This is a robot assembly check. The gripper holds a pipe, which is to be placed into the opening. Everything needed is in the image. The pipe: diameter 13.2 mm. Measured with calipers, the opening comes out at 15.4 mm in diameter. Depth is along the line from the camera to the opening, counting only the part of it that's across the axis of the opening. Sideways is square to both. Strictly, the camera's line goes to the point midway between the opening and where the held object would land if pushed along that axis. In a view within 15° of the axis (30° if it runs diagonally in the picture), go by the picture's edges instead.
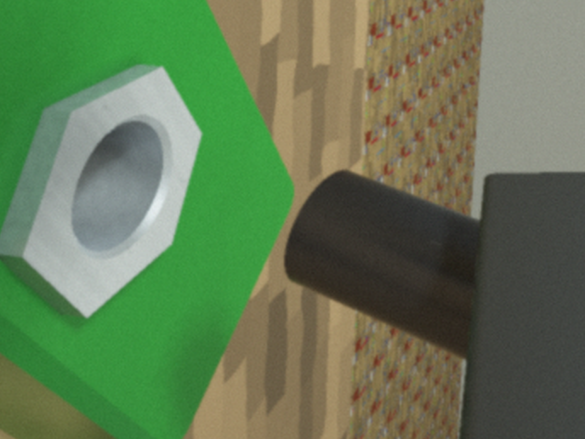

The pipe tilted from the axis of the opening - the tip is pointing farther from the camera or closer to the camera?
Farther
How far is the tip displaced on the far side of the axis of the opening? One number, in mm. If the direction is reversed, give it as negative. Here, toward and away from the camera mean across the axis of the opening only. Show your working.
Tip at (324, 225), opening at (126, 185)
Gap along the axis ≈ 26.0 mm
Pushed straight in, it lands at (119, 200)
Its miss has a component of 2.3 px closer to the camera
Scale that way ≈ 5.32 px/mm
Offset = 2.3 / 5.32 = 0.4 mm
Answer: -0.4
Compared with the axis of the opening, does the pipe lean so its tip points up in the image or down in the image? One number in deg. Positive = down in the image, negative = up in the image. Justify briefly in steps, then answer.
Tip at (324, 225)
10 mm back along its center line: (396, 255)
If it were straight, that would be at (406, 235)
The difference has a component of 20.9 px down in the image
At about 9.54 px/mm, that's 20.9 / 9.54 = 2.2 mm
Its tail end leans asin(2.2 / 10) = 13° that way, so its tip points up in the image
Answer: -13
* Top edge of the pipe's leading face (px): (348, 169)
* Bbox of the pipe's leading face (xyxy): [284, 169, 359, 283]
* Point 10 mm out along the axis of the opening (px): (203, 194)
